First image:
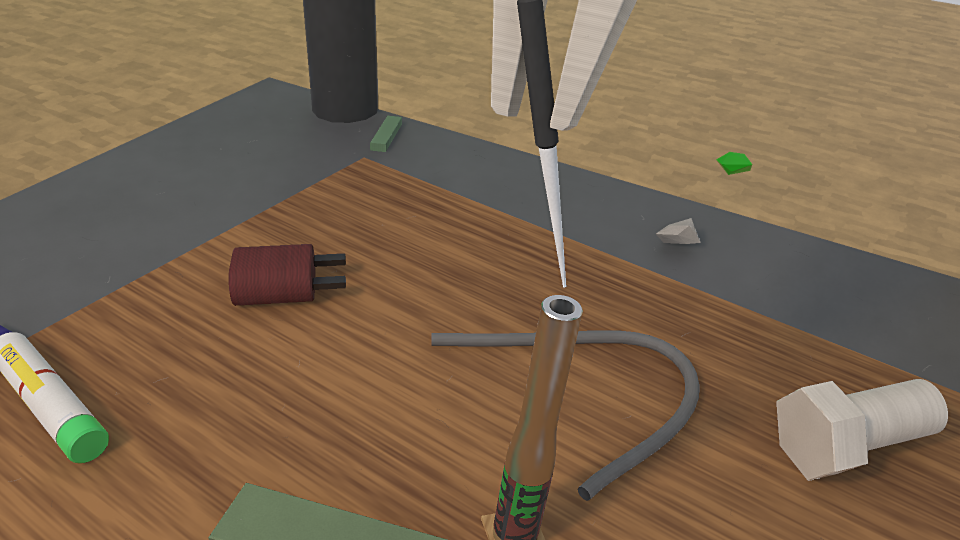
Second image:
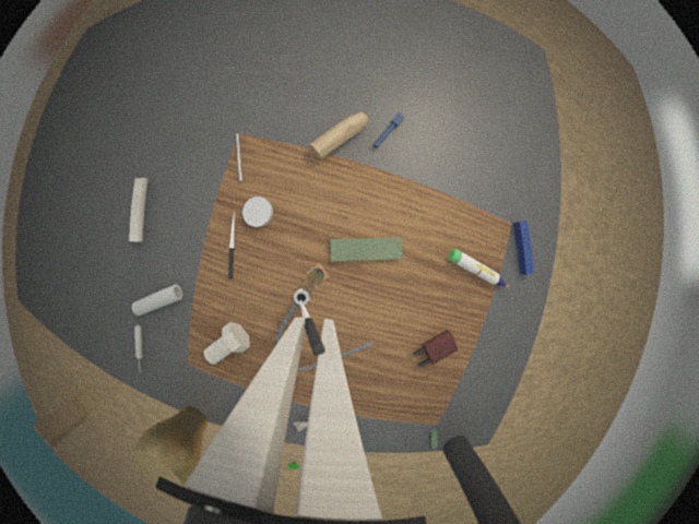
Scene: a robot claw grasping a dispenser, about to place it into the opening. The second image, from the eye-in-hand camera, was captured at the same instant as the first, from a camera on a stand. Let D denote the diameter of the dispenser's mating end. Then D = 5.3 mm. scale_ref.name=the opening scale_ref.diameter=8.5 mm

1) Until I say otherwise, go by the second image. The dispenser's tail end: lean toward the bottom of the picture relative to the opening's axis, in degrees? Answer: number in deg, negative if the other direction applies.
1
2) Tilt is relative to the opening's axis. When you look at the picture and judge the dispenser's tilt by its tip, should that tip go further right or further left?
The tip should go further right.
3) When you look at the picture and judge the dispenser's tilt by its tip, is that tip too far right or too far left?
The tip is too far left.
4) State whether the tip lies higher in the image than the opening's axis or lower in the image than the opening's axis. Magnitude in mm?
1.2 mm lower
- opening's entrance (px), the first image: [562, 306]
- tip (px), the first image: [564, 286]
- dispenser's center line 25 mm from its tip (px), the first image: [556, 216]
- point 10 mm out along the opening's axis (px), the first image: [567, 281]
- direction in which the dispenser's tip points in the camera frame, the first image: [0.16, 0.87, 0.47]
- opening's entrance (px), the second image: [301, 297]
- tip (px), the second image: [300, 301]
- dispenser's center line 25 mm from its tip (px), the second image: [304, 310]
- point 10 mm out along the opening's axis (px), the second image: [299, 300]
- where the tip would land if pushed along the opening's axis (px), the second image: [302, 299]
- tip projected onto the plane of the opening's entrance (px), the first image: [561, 304]
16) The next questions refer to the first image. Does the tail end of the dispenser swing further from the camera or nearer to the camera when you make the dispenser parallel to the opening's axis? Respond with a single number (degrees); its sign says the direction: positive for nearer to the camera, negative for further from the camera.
3
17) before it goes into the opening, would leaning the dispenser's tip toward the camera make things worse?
yes
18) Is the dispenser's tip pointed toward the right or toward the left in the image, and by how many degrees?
Toward the right, 16°
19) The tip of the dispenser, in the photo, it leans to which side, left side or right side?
right
